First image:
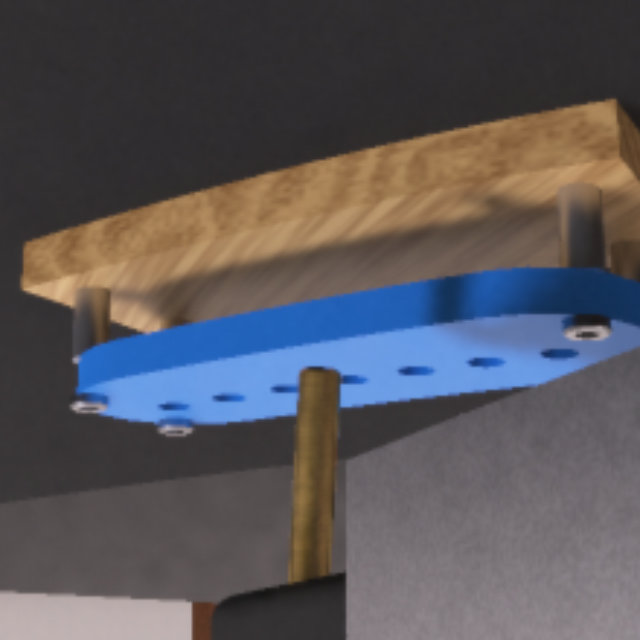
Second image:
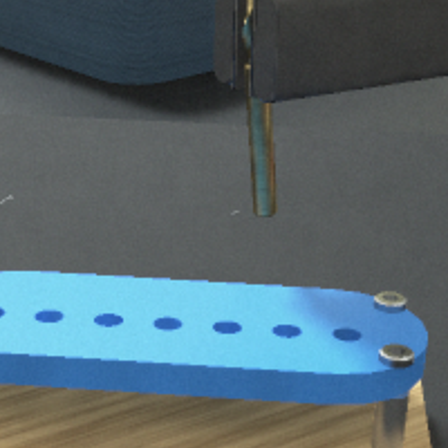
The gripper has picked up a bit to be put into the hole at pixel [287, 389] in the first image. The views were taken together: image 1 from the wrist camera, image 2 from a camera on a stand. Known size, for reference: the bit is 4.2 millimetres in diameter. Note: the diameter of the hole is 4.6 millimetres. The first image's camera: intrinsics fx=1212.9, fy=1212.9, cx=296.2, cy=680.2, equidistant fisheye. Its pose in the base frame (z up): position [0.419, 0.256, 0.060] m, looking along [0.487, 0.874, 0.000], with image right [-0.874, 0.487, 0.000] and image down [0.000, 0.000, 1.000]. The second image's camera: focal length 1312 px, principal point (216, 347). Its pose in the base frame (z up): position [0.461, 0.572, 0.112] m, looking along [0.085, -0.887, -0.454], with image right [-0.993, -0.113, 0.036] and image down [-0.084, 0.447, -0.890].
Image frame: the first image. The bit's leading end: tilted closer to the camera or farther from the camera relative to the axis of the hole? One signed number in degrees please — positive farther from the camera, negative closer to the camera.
-6.4

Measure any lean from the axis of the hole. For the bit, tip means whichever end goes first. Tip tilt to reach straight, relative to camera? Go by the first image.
6.4° away from the camera.

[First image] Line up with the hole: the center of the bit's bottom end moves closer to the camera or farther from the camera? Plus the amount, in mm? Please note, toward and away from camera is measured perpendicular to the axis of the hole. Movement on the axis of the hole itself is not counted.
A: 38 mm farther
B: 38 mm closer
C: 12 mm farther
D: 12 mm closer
A

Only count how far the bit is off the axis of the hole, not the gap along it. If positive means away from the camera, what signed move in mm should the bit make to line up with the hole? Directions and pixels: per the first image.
+38 mm

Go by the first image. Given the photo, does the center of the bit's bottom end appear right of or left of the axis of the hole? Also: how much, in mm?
4 mm right
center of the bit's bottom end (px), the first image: (320, 369)
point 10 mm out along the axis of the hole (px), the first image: (287, 464)
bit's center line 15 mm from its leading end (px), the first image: (312, 521)
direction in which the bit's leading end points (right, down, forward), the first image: [0.05, -0.99, -0.11]
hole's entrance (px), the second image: (108, 320)
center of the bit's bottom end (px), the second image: (265, 213)
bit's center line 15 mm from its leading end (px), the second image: (260, 132)
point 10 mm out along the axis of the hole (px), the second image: (108, 261)
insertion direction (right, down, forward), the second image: [-0.04, 0.89, 0.45]
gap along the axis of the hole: 7 mm
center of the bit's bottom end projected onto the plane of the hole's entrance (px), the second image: (263, 252)
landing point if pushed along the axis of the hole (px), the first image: (320, 298)

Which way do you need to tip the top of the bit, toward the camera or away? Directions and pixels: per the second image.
away

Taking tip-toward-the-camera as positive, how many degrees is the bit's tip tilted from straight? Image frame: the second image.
-3.4 degrees
